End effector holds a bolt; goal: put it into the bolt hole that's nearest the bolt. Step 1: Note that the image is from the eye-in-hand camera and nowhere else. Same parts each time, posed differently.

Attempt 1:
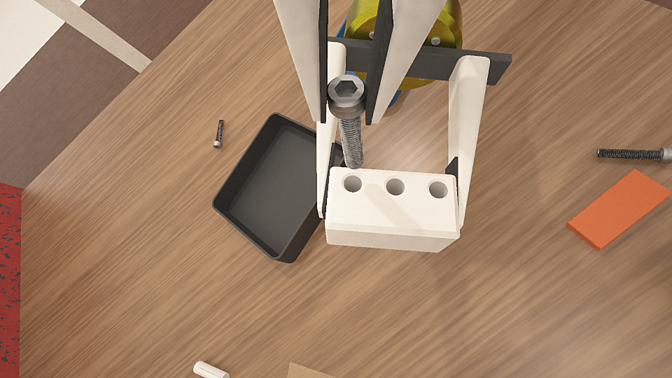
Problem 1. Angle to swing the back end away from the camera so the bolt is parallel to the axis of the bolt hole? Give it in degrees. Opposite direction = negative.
-0.1
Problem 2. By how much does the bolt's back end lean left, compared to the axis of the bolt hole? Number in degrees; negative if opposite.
6.1
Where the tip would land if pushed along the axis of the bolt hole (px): [353, 173]

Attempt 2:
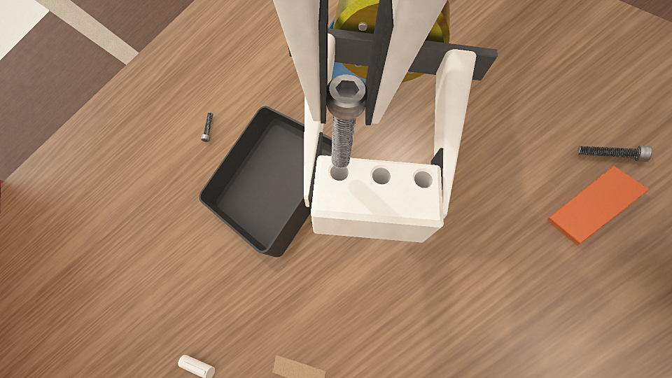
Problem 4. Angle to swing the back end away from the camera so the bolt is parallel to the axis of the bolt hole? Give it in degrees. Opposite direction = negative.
0.0
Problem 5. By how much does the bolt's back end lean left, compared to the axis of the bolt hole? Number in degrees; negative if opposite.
0.0
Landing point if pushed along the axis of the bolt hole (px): [339, 171]
